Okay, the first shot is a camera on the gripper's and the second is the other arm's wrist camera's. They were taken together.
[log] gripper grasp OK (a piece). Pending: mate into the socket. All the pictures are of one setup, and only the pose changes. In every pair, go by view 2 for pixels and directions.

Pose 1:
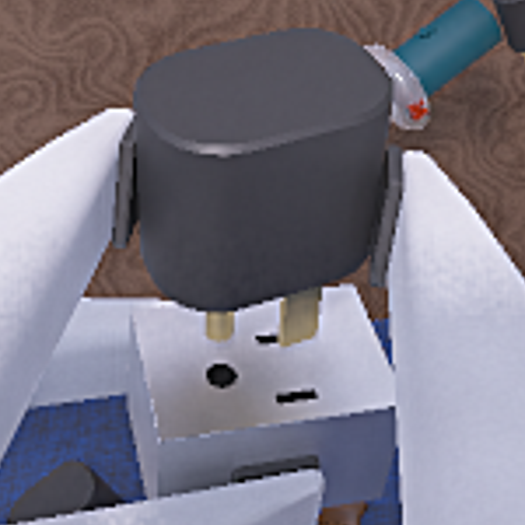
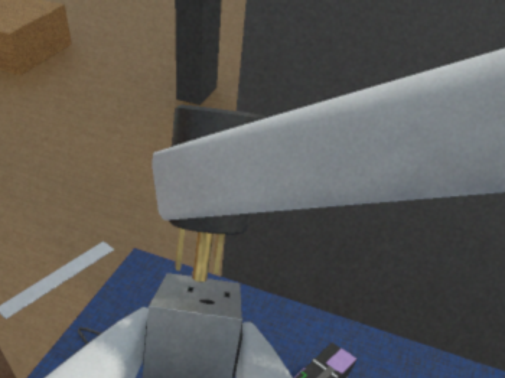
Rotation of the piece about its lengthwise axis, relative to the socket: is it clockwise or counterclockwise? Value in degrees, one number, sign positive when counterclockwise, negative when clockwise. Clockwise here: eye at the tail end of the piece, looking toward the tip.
+10

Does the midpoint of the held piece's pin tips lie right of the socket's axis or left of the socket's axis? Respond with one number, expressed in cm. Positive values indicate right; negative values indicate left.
-0.4

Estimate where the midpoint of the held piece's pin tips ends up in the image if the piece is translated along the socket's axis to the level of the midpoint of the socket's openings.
(195, 294)

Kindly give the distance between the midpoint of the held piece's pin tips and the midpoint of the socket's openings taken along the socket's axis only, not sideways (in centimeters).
0.7

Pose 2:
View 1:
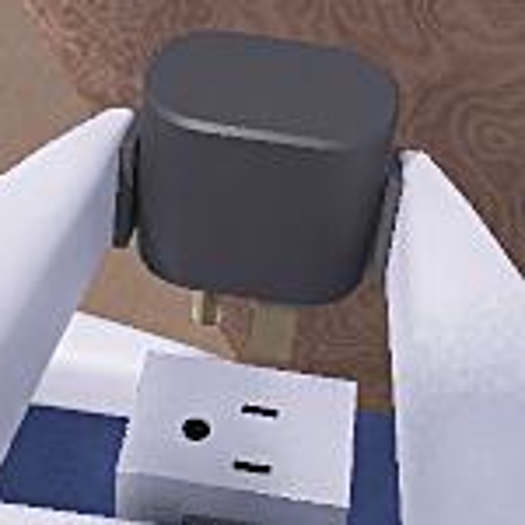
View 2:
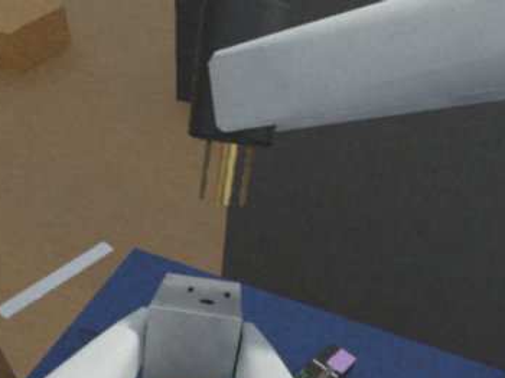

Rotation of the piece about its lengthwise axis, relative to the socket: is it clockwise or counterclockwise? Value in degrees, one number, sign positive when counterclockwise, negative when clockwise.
0

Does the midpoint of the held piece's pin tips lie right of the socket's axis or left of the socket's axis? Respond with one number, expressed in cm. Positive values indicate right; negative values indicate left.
0.0

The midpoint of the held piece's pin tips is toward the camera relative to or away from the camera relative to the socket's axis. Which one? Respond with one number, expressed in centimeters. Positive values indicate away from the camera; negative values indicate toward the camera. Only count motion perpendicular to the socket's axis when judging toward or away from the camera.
0.0

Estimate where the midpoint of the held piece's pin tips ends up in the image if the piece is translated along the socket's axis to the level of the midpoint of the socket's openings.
(208, 296)

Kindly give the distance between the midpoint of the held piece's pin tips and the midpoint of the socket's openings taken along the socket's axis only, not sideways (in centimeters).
3.0

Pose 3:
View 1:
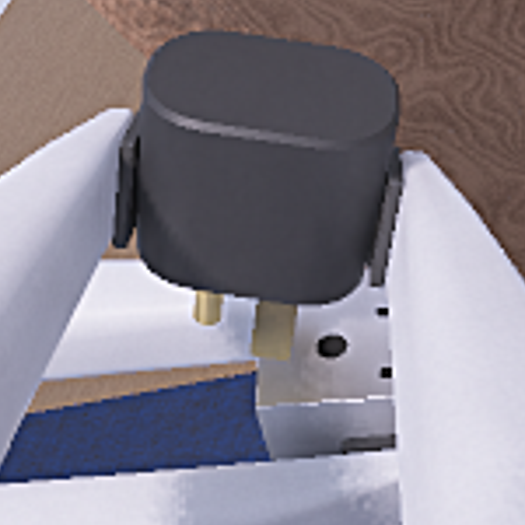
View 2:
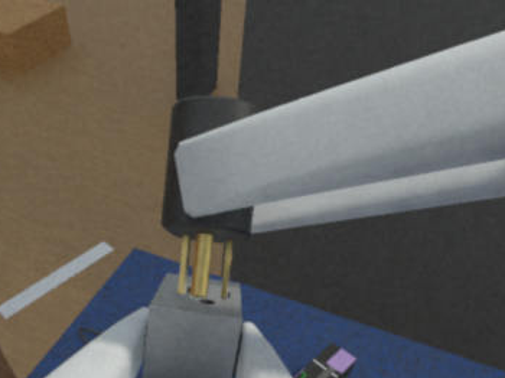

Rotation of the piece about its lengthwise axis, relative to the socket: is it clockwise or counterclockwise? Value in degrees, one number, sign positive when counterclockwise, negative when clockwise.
-4

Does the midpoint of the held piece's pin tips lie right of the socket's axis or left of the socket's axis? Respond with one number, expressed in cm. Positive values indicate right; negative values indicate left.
-0.2

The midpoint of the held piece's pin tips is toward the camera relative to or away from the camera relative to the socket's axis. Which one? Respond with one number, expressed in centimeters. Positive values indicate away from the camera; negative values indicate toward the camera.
-2.0

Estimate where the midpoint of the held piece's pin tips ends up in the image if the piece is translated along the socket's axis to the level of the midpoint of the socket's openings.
(198, 314)

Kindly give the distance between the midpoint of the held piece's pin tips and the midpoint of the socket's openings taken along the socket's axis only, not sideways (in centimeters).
0.6

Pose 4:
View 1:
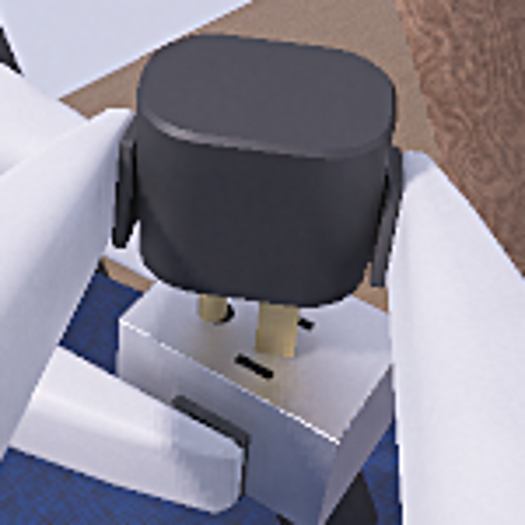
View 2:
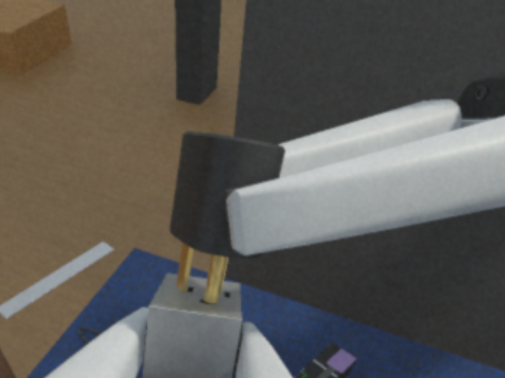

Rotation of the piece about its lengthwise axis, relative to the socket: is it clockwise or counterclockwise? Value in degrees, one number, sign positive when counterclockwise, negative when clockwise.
+25

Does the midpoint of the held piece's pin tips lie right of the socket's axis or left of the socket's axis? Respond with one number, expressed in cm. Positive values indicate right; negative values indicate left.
-0.1

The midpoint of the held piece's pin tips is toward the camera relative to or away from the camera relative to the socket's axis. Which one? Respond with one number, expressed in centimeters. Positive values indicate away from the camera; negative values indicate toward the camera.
-0.1

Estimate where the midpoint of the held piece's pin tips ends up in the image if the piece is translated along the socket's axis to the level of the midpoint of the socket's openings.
(203, 296)

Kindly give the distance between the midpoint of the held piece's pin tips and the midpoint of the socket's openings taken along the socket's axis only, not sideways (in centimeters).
0.0
